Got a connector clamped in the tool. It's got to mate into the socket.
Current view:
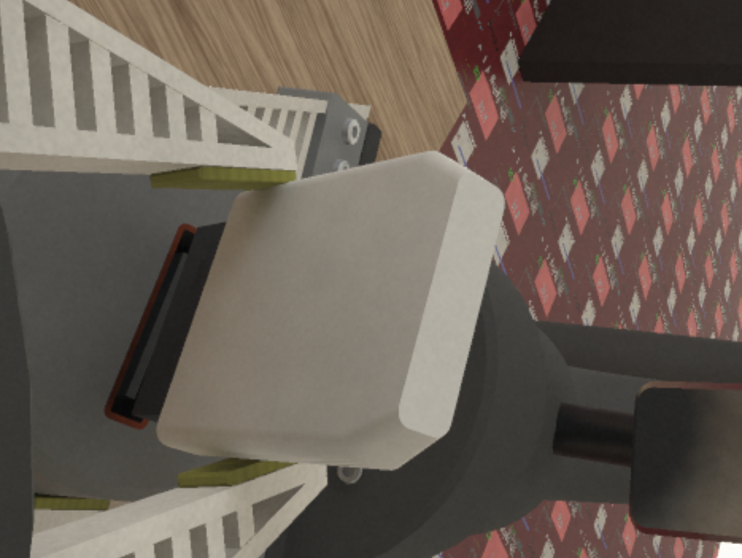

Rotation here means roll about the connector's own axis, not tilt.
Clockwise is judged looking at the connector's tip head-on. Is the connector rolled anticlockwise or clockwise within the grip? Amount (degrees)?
anticlockwise, 26°
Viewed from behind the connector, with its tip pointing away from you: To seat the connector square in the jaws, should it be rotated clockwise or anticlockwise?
anticlockwise
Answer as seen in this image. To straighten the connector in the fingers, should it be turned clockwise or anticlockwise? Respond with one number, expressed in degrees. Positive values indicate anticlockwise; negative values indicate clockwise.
26
